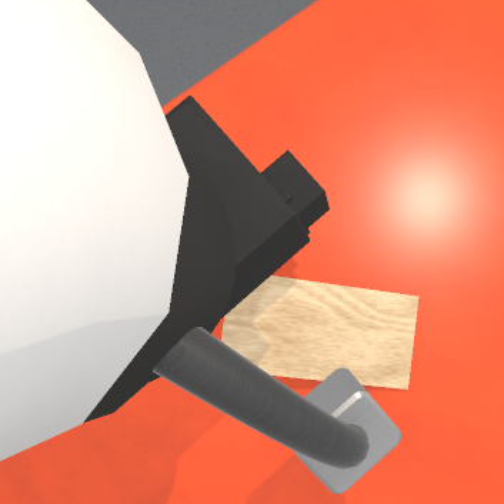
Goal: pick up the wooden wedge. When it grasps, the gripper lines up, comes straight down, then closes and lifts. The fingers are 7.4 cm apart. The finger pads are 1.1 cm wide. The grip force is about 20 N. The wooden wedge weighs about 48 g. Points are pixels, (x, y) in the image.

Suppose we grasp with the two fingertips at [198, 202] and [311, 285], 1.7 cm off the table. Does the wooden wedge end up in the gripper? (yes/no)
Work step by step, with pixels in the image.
Way in: a finger hits the wooden wedge at [306, 293].
Answer: no
